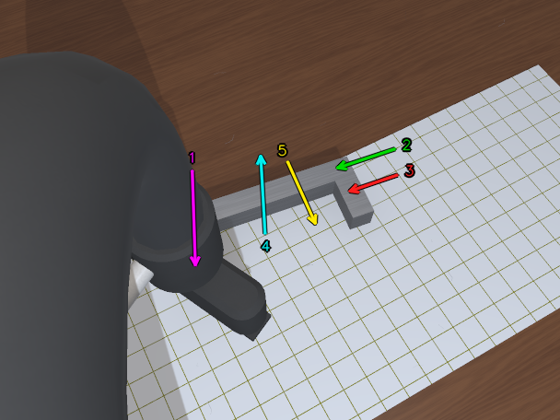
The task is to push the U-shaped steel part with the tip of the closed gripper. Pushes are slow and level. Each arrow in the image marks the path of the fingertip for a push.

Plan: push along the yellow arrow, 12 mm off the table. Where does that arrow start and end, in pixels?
From [287, 161] to [315, 223]

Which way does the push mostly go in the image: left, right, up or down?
down

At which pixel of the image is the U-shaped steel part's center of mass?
[274, 207]

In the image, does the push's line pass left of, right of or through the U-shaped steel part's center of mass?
Right of it

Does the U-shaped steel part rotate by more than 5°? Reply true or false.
true
